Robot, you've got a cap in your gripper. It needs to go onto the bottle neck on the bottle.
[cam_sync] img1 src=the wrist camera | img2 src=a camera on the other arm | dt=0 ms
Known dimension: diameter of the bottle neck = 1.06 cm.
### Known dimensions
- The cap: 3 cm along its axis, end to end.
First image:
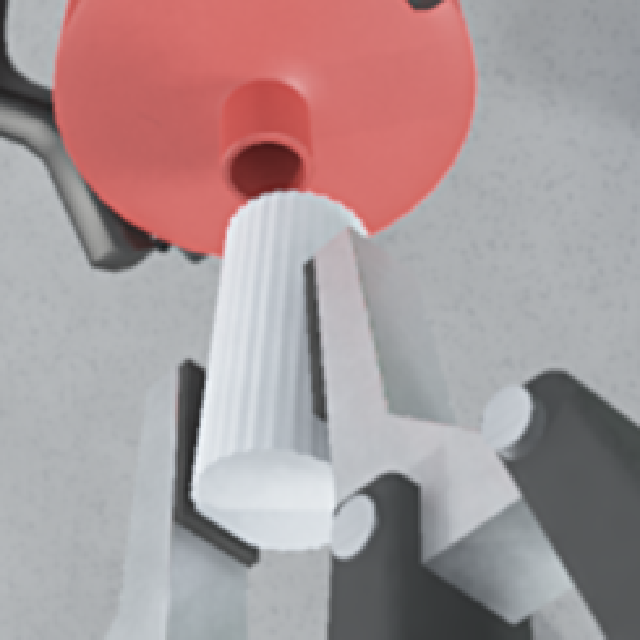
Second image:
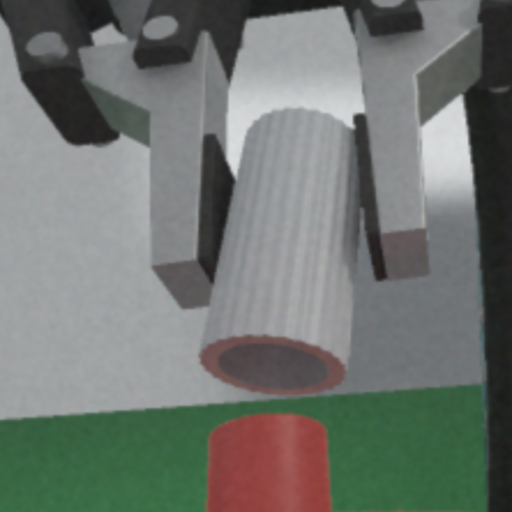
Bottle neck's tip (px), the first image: [267, 172]
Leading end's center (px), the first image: [297, 241]
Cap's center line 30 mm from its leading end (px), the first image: [276, 500]
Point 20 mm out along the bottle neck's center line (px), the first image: [272, 301]
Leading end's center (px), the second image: [274, 368]
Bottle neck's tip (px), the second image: [268, 434]
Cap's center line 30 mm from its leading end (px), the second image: [305, 152]
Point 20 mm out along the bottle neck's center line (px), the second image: [266, 257]
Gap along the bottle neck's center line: 0.9 cm
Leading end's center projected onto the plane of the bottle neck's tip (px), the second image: [275, 448]
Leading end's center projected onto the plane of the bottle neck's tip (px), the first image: [294, 189]
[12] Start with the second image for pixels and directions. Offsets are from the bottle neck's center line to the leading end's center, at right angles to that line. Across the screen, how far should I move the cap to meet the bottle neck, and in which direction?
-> 1 mm to the left
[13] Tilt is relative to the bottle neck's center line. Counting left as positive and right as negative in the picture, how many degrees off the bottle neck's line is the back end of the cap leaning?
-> -9°
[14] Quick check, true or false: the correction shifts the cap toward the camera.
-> True
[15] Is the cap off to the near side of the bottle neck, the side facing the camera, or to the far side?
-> far
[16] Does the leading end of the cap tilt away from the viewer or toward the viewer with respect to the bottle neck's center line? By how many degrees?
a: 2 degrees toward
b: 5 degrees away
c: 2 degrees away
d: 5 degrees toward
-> c
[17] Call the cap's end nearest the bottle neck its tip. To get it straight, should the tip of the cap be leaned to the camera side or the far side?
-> Lean it 2° to the camera side.
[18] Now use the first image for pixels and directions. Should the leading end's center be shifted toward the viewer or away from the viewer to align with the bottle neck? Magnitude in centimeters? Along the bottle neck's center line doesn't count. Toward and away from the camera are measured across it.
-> Toward, 0.3 cm
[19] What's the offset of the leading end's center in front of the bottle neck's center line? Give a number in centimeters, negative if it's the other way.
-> -0.3
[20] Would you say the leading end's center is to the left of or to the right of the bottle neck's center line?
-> Right
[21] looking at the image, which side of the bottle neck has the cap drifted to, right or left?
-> right
